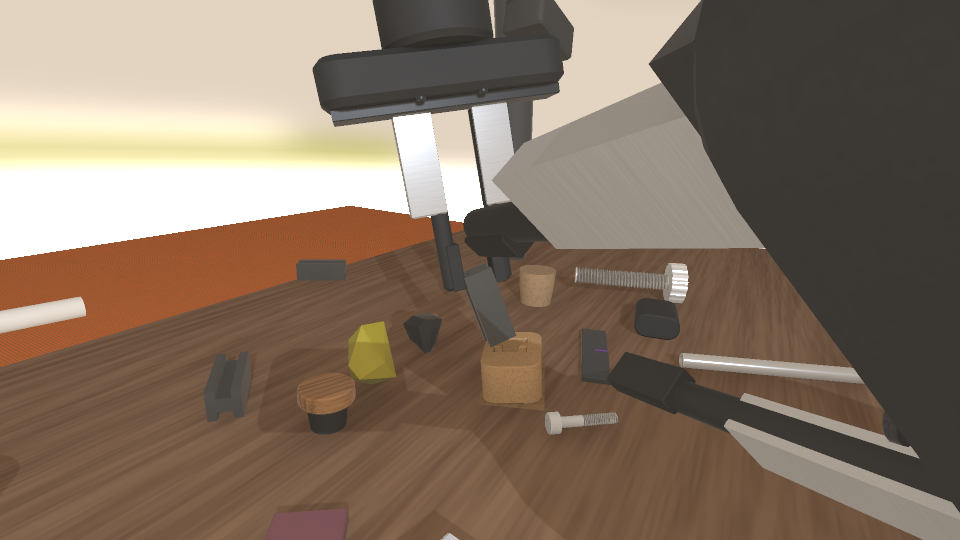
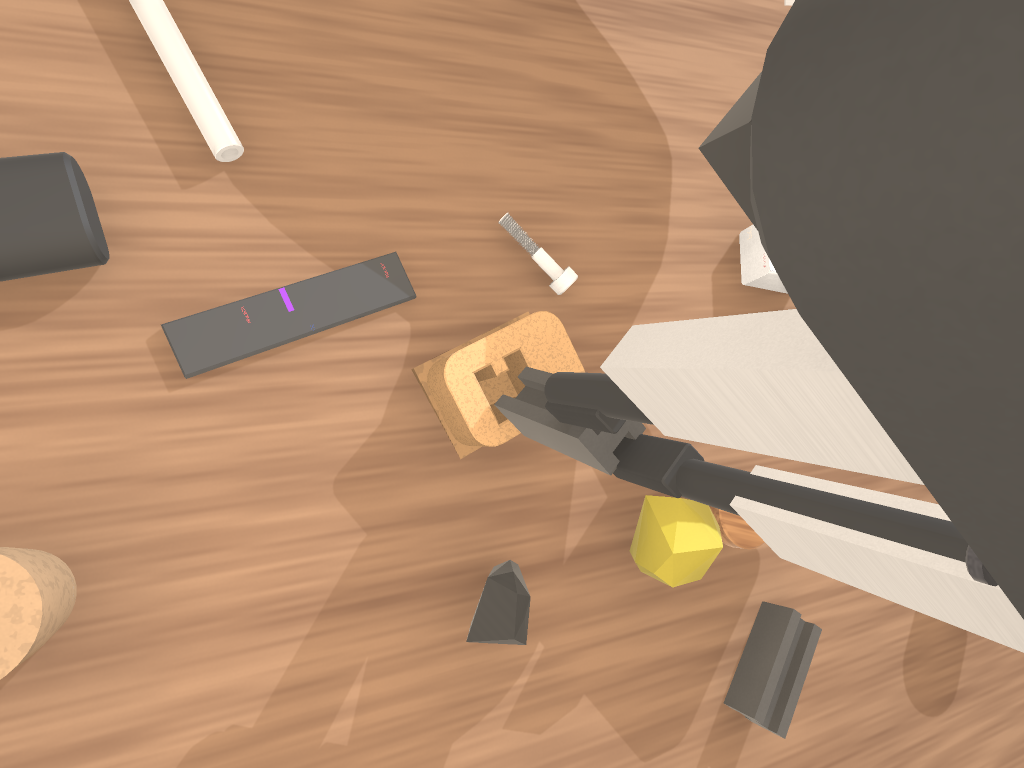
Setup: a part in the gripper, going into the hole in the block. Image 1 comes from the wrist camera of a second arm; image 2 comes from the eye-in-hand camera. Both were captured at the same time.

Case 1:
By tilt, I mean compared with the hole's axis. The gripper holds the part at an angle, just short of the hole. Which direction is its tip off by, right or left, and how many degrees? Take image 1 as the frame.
Right, 17 degrees
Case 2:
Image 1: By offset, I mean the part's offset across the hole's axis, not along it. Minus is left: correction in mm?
7 mm
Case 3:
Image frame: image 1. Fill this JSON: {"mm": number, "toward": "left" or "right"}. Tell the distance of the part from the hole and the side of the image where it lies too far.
{"mm": 7, "toward": "left"}
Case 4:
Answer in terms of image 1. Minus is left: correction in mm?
7 mm
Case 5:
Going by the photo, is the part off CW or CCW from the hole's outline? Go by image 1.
It's off 22° CCW.
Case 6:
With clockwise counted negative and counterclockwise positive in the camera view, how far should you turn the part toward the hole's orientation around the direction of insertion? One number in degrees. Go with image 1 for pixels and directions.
-22°
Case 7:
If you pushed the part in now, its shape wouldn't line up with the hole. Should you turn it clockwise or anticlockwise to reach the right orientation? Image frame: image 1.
Turn it clockwise.
